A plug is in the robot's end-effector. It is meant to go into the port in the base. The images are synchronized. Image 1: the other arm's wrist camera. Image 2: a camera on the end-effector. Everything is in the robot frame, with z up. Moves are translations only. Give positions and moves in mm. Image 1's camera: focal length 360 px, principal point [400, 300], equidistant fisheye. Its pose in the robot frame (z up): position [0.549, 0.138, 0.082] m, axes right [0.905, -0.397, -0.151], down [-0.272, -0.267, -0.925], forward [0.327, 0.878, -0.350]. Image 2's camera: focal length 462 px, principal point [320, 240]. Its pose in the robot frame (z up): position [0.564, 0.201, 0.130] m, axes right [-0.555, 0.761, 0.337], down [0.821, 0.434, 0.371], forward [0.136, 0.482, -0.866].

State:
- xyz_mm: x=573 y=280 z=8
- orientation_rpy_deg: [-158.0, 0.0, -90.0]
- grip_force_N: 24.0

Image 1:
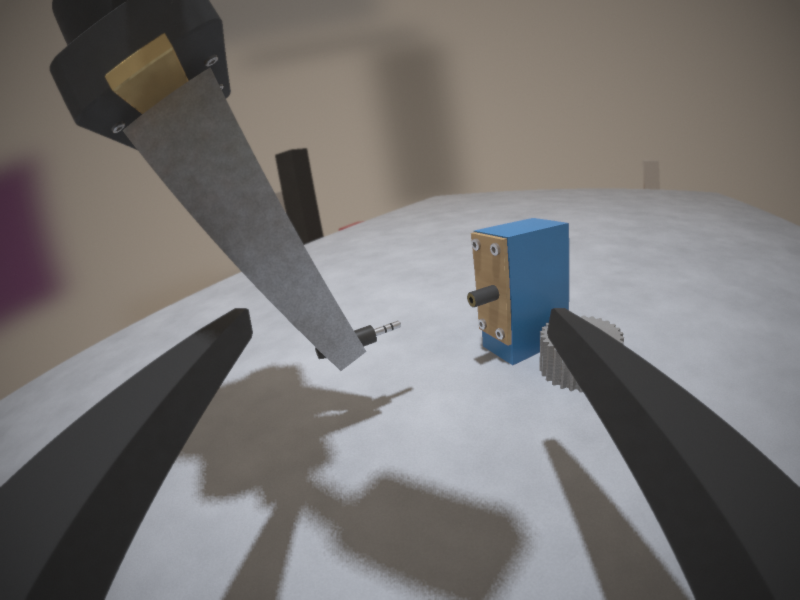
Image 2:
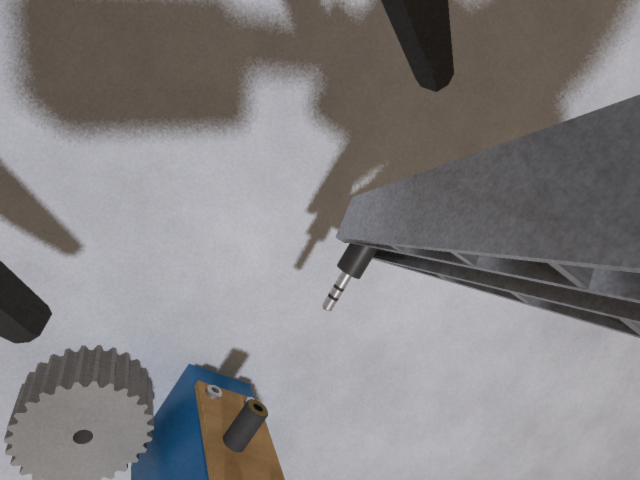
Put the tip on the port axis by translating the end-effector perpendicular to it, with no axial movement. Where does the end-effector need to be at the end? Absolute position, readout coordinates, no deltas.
x=573 y=280 z=8
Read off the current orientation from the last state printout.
[-158.0, 0.0, -90.0]
